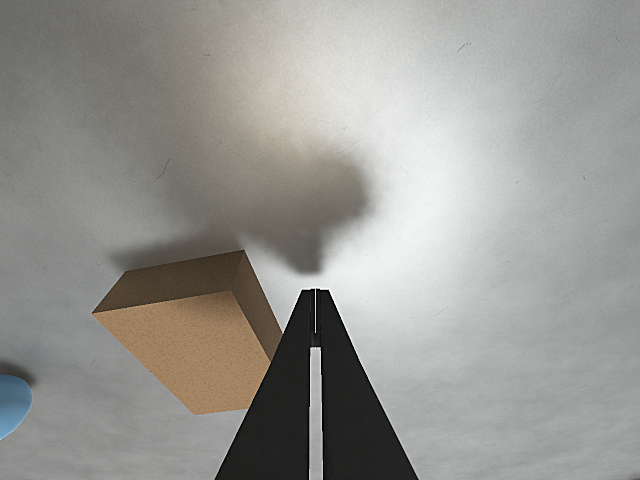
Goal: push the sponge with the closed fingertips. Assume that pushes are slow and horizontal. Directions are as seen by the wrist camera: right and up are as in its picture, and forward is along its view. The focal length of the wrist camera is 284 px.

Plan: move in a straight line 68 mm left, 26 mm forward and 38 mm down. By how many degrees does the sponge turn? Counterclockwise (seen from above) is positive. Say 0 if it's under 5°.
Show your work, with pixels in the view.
The push goes from [315, 295] to [209, 348].
In the view, it goes mostly left.
The center of mass is at [216, 342].
The push's line passes through the center of mass.
Pushing left, through the center of mass, slides it with almost no turn.
Answer: 0

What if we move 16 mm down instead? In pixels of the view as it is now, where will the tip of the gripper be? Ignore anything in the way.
[315, 324]

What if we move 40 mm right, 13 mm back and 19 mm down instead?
[395, 338]

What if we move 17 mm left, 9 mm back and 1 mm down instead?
[282, 300]
